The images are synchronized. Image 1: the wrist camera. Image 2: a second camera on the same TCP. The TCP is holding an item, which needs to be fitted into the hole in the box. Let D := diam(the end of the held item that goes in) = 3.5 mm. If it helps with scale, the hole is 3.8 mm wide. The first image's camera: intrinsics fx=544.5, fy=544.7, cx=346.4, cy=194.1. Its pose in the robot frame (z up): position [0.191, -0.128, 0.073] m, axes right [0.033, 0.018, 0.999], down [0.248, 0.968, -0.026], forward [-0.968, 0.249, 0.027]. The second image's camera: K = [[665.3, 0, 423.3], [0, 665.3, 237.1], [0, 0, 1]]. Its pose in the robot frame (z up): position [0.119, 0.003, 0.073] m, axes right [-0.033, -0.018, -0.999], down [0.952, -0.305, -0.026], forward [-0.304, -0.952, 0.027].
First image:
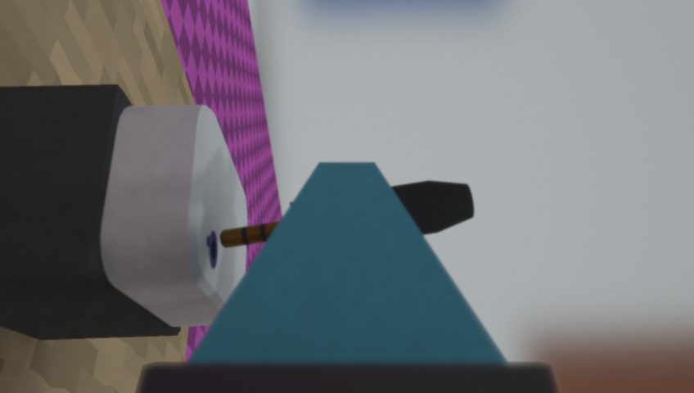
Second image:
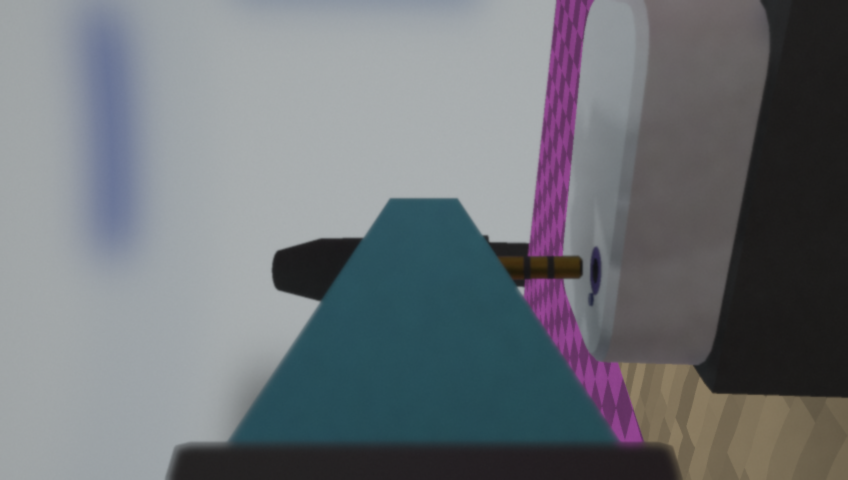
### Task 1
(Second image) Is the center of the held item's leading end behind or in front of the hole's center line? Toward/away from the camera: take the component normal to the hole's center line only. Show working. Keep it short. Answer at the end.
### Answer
The second image: leading end at (582, 267), hole at (595, 270)
The first image: leading end at (221, 239), hole at (213, 249)
Let g be the gap along the axis, d the offset away from the second image's camera, and s the offset downward in the second image
s ≈ -0.5 mm
In the second image it looks 1.9 mm out along the axis: 0.97 g + 0.22 d = 1.9
In the first image it looks -1.9 mm across the axis (down is positive): -1.0 d + 0.08 s = -1.9
Solving: g = 1.5 mm, d = 1.9 mm
=> behind
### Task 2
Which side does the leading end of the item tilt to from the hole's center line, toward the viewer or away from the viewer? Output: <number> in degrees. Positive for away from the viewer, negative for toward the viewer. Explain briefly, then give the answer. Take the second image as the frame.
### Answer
If it were straight, the item would be seen about 78° from end-on
It's seen about 85° from end-on
Its tail end leans 85 - 78 = 7° away from the viewer, so its leading end points toward the viewer
=> -7
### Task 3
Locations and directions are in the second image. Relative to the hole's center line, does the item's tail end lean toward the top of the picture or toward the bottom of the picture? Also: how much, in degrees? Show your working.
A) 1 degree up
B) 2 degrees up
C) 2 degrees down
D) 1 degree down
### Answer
Leading end at (582, 267)
30 mm back along its center line: (386, 269)
If it were straight, that would be at (382, 261)
The difference has a component of 7.4 px toward the bottom of the picture
At about 6.51 px/mm, that's 7.4 / 6.51 = 1.1 mm
Its tail end leans asin(1.1 / 30) = 2° that way, so its leading end points toward the top of the picture
=> C
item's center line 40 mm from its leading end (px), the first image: (430, 206)
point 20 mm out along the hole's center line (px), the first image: (319, 246)
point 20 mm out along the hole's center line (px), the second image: (459, 267)
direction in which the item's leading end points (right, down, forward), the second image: [0.99, -0.02, -0.15]
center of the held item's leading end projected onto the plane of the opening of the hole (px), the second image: (592, 267)
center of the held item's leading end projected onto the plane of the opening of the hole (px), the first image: (213, 239)
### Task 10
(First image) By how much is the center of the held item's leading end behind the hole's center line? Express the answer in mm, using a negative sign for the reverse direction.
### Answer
0.3
